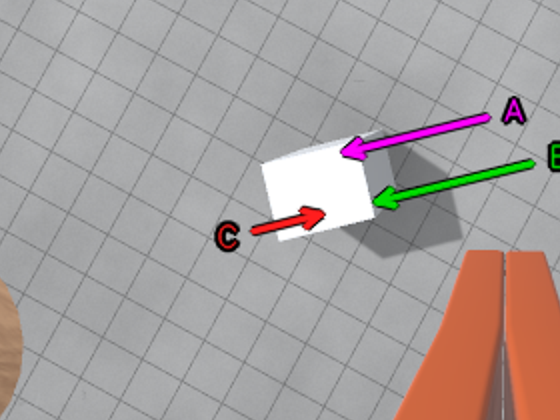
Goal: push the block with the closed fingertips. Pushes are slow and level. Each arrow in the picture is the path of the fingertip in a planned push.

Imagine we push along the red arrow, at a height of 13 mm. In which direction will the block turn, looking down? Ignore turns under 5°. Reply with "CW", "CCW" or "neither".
CCW
